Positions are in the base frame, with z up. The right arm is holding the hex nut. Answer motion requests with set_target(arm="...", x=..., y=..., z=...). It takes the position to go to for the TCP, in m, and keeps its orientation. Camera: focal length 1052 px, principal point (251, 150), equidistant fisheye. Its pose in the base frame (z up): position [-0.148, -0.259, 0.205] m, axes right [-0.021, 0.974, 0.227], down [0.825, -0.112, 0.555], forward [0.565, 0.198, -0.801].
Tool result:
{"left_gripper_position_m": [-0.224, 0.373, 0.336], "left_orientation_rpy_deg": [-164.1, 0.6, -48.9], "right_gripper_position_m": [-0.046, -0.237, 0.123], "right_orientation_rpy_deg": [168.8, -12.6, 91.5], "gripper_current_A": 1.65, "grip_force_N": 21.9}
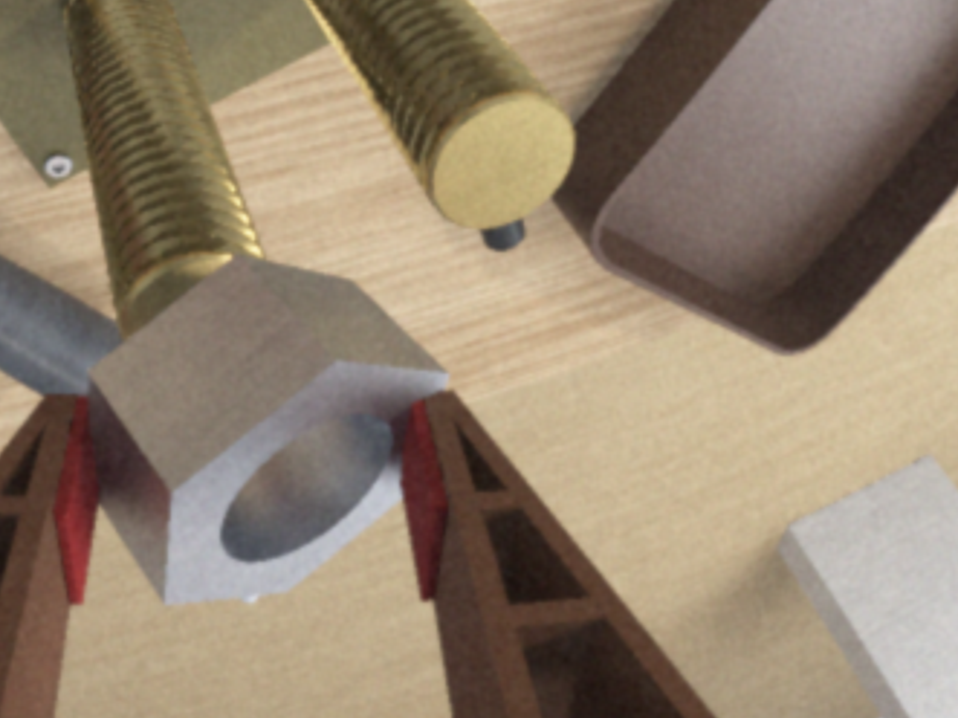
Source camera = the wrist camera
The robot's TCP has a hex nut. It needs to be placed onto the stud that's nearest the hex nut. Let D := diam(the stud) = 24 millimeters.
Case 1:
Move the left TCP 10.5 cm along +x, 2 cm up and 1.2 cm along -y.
set_target(arm="left", x=-0.119, y=0.361, z=0.356)
